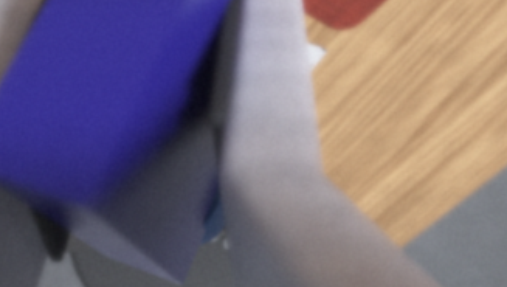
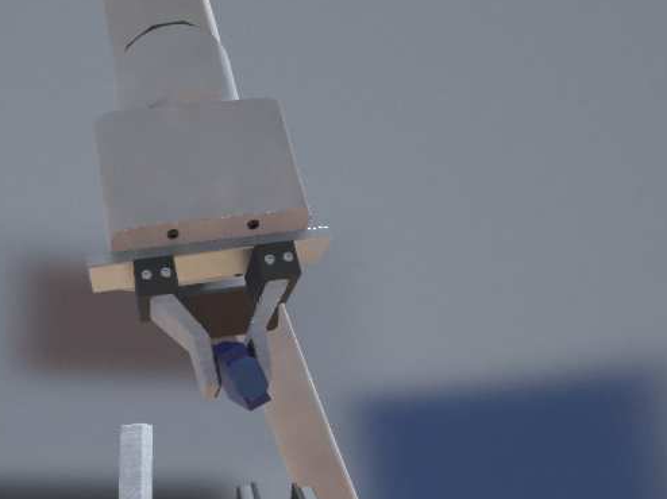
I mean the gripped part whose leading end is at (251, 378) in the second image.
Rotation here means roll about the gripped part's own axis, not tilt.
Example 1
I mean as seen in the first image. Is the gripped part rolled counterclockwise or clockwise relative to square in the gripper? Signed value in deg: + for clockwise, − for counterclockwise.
20
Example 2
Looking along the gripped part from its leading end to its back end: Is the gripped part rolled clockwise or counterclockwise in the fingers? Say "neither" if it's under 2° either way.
Counterclockwise
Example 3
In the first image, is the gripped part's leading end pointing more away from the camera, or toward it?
Away
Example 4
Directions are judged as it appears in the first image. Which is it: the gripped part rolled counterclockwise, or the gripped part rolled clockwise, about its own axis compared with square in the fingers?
Clockwise
